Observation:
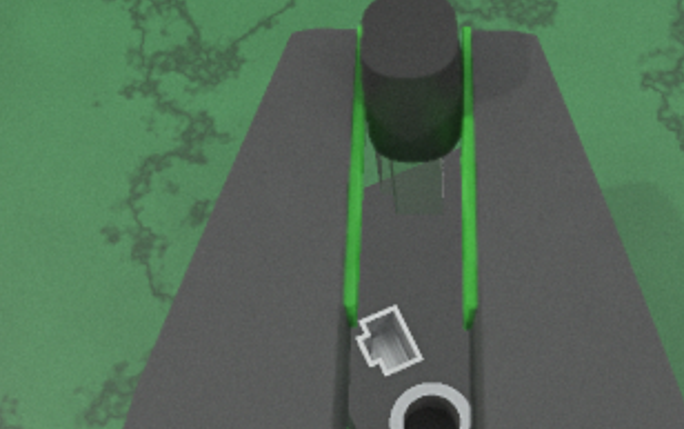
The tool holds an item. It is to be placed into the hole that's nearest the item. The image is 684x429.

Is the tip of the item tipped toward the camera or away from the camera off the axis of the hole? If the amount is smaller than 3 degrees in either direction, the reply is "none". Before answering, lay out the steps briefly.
If it were straight, the item would be seen about 25° from end-on
It's seen about 32° from end-on
Its back end leans 32 - 25 = 7° away from the camera, so its tip points toward the camera
So: toward

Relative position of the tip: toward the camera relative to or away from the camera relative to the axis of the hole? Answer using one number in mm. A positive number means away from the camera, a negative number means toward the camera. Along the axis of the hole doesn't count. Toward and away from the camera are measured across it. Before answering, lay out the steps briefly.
Tip at [419, 180], hole at [390, 340]
Gap along the axis ≈ 82.3 mm
Pushed straight in, it lands at [411, 335]
Its miss has a component of 4.7 px away from the camera
Scale that way ≈ 4.27 px/mm
Offset = 4.7 / 4.27 = 1.1 mm
So: 1.1

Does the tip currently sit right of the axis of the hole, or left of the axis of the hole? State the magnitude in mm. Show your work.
Tip at [419, 180], hole at [390, 340]
Gap along the axis ≈ 82.3 mm
Pushed straight in, it lands at [411, 335]
Its miss has a component of 20.8 px right
Scale that way ≈ 4.52 px/mm
Offset = 20.8 / 4.52 = 4.6 mm
So: right, 4.6 mm

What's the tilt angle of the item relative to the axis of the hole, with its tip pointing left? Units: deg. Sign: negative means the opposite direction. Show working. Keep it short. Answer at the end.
Tip at [419, 180]
30 mm back along its center line: [409, 44]
If it were straight, that would be at [425, 70]
The difference has a component of 15.8 px left
At about 8.54 px/mm, that's 15.8 / 8.54 = 1.9 mm
Its back end leans asin(1.9 / 30) = 4° that way, so its tip points right
So: -4

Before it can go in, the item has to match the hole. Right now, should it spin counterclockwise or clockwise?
counterclockwise

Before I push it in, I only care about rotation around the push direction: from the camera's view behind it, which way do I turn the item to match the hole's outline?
Counterclockwise
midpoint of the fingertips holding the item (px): [414, 44]
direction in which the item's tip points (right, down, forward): [0.06, 0.68, 0.73]
